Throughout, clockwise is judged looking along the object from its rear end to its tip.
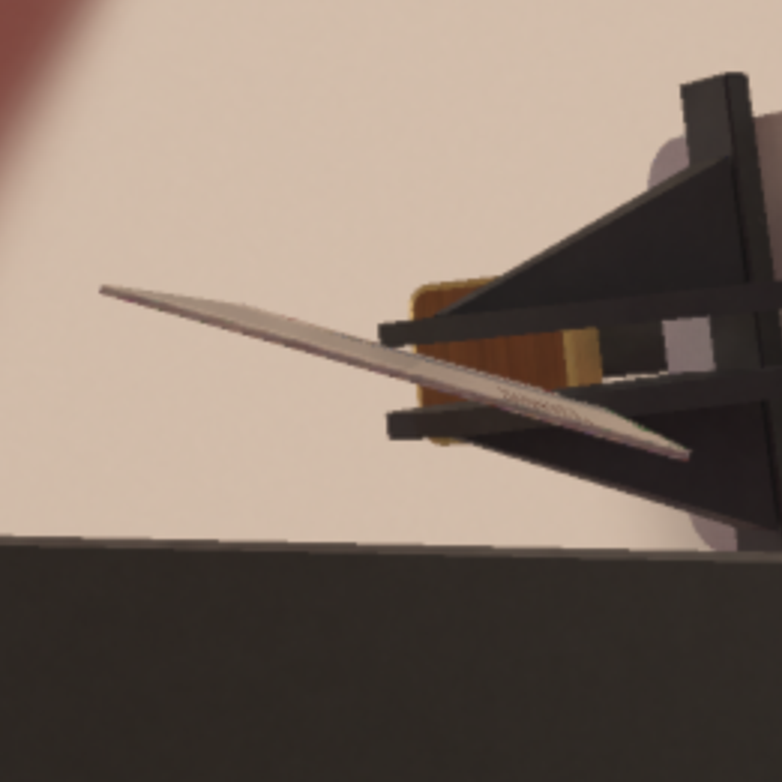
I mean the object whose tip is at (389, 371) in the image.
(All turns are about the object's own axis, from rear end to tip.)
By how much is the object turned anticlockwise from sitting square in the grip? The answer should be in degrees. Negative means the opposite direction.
21

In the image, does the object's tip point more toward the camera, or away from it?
toward
